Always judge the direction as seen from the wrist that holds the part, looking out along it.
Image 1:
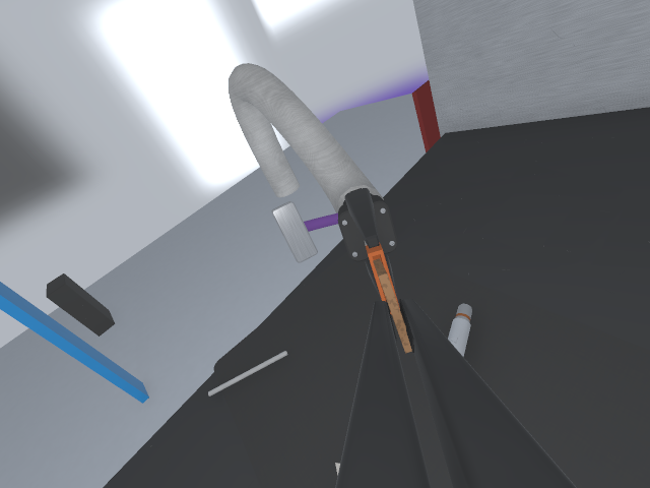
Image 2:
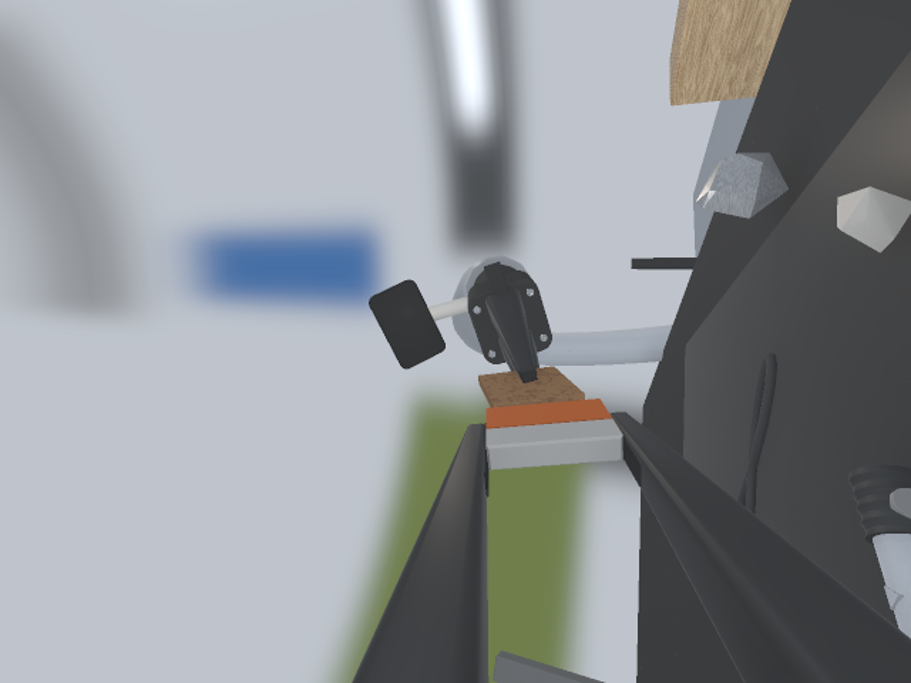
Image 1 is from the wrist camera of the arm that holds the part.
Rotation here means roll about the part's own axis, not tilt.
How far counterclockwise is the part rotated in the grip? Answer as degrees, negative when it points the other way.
15

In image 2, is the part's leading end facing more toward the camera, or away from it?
Toward
